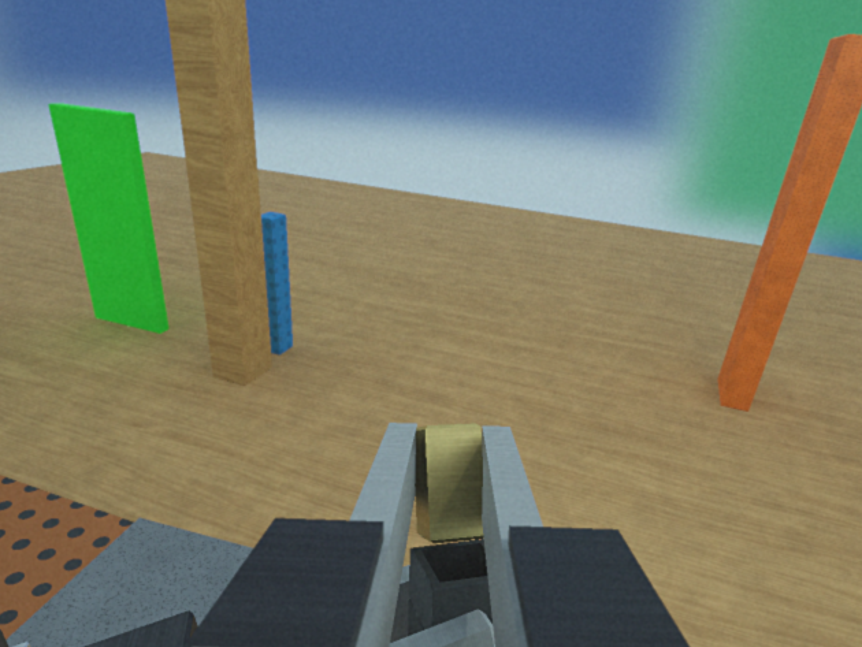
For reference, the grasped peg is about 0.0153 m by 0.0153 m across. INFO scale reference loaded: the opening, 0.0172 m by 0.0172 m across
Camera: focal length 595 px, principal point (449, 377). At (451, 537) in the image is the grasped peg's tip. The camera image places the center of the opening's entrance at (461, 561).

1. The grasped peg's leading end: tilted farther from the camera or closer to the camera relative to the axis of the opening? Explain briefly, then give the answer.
If it were straight, the grasped peg would be seen about 64° from end-on
It's seen about 81° from end-on
Its tail end leans 81 - 64 = 17° farther from the camera, so its leading end points closer to the camera
Answer: Closer

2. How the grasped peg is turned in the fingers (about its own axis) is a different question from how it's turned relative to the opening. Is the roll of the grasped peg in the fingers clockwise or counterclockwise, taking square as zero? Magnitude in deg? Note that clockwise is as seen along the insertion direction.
Counterclockwise, 16°

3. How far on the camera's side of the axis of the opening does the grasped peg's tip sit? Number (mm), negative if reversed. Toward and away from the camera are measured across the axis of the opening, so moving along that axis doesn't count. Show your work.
Leading end at (451, 537), opening at (461, 561)
Gap along the axis ≈ 4.3 mm
Pushed straight in, it lands at (450, 552)
Its miss has a component of 8.4 px farther from the camera
Scale that way ≈ 1.81 px/mm
Offset = 8.4 / 1.81 = 4.6 mm
Answer: -4.6

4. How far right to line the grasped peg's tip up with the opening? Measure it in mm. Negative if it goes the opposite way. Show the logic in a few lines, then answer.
Leading end at (451, 537), opening at (461, 561)
Gap along the axis ≈ 4.3 mm
Pushed straight in, it lands at (450, 552)
Its miss has a component of 11.2 px left
Scale that way ≈ 3.75 px/mm
Offset = 11.2 / 3.75 = 3.0 mm
Answer: 3.0

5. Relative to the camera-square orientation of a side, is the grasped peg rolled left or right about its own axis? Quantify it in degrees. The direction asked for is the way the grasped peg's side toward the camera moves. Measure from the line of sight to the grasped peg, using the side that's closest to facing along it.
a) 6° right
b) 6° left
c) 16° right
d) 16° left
c

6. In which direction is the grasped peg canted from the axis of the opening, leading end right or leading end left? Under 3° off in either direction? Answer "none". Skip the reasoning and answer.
Right

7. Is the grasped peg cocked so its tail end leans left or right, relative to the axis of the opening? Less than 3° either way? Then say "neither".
Left

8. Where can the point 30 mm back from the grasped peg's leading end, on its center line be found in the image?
(445, 426)

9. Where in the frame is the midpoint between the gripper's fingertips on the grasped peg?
(448, 458)

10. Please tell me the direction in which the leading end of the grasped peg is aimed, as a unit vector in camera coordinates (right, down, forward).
[0.05, 0.99, -0.11]
